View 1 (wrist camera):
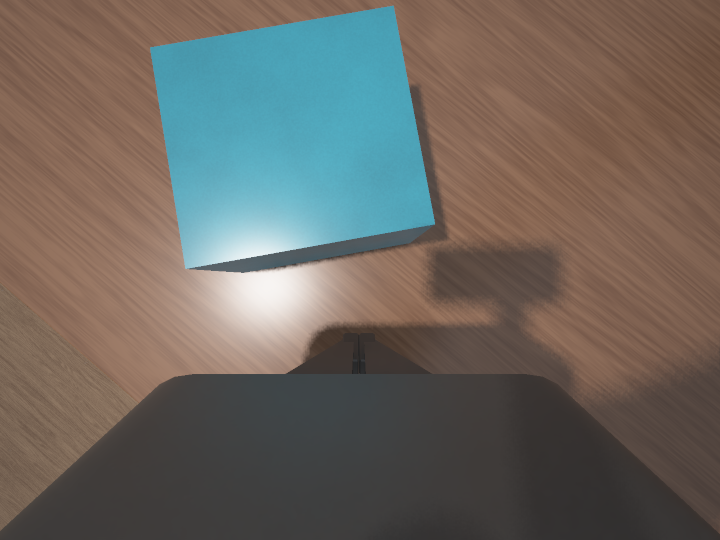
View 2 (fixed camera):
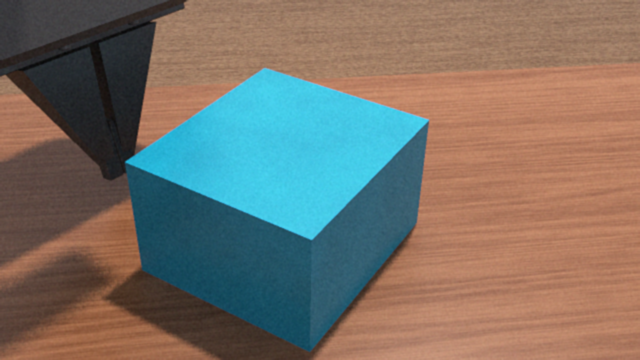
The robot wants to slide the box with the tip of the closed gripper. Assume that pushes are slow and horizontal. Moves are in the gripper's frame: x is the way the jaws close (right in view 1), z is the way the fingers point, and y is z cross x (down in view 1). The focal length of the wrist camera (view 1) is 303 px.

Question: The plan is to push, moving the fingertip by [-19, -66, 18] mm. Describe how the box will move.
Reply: It slides along with almost no turn.
